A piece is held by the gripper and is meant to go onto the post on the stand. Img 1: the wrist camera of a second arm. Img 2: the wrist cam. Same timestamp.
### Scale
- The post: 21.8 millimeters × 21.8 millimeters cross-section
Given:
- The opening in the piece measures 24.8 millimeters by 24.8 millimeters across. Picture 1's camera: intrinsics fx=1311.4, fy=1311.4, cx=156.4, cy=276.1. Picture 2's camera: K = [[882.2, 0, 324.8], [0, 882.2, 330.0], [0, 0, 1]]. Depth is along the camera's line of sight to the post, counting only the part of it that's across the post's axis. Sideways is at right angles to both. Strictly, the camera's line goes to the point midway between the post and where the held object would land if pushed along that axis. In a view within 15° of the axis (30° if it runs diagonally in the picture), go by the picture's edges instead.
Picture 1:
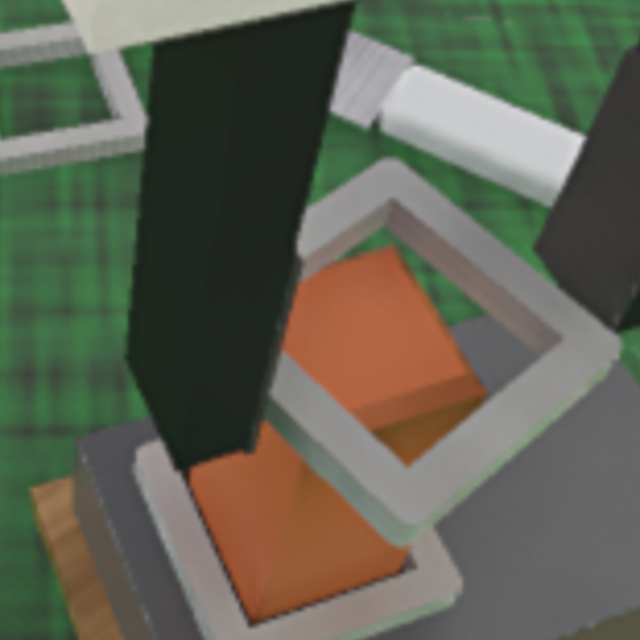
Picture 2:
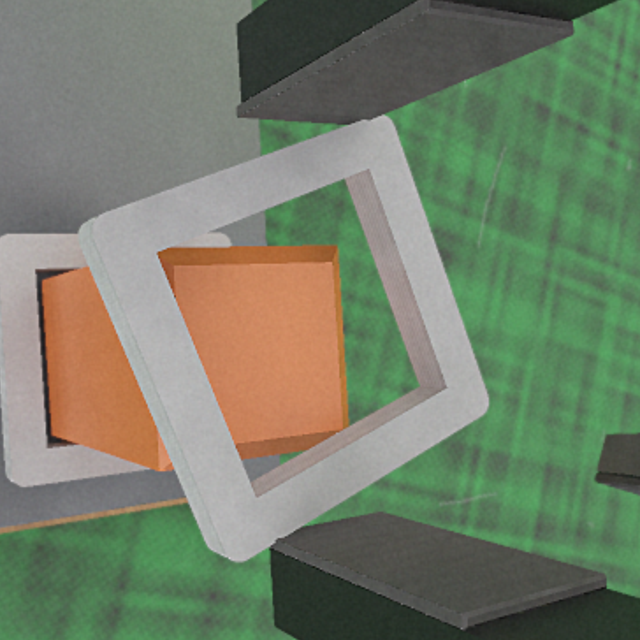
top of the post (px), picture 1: (357, 330)
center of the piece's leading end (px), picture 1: (390, 348)
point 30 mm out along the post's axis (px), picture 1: (419, 140)
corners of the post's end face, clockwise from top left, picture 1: (250, 289), (391, 250), (468, 373), (319, 419)
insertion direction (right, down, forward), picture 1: [-0.07, 0.61, 0.79]
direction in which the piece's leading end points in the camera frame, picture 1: [-0.07, 0.61, 0.79]
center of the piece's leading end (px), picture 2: (291, 327)
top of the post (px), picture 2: (262, 351)
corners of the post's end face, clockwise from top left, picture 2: (173, 265), (332, 262), (342, 429), (185, 450)
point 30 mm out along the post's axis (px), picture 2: (445, 351)
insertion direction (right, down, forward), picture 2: [-0.50, 0.02, 0.86]
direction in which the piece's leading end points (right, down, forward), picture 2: [-0.50, 0.02, 0.86]
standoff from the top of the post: 0.0001 m
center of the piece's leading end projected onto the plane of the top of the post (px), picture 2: (291, 327)
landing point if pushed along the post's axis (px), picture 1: (389, 349)
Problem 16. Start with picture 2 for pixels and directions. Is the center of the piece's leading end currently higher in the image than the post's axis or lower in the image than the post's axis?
higher
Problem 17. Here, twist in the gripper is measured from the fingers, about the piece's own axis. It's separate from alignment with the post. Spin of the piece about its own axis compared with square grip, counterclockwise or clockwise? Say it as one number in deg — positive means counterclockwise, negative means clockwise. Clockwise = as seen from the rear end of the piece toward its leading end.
20
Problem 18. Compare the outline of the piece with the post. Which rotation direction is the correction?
Clockwise
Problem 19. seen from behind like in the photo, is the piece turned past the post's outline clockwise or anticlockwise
anticlockwise
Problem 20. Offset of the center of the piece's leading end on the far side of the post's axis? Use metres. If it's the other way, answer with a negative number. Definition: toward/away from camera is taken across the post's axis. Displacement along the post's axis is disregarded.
0.0033
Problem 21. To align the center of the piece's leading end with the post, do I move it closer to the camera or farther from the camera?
closer
